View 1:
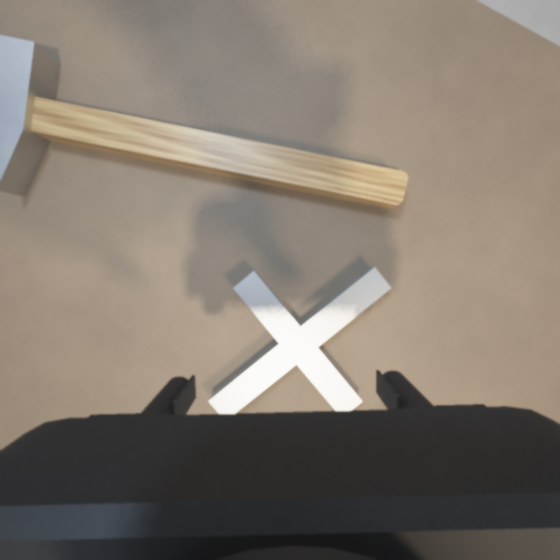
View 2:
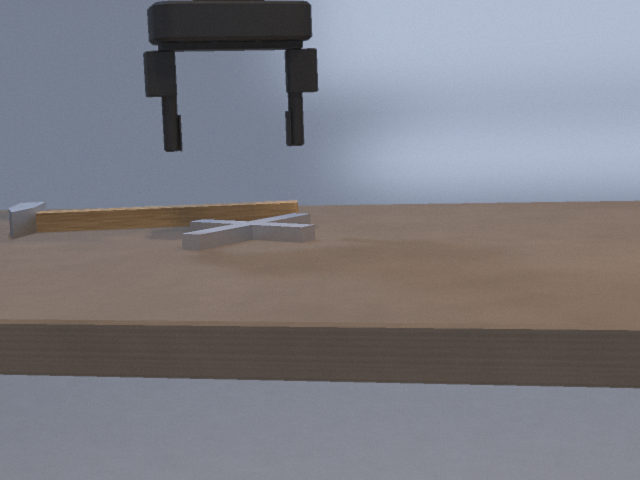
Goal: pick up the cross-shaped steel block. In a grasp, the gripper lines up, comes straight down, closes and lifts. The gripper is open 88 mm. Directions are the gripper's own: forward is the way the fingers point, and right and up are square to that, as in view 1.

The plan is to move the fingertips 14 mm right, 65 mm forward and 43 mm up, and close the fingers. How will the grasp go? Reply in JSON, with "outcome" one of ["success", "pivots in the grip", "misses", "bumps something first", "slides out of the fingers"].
{"outcome": "bumps something first"}

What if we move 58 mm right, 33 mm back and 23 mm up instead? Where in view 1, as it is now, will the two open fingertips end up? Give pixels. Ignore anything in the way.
(322, 359) and (555, 352)

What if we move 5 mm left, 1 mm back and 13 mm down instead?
(187, 413) and (366, 408)
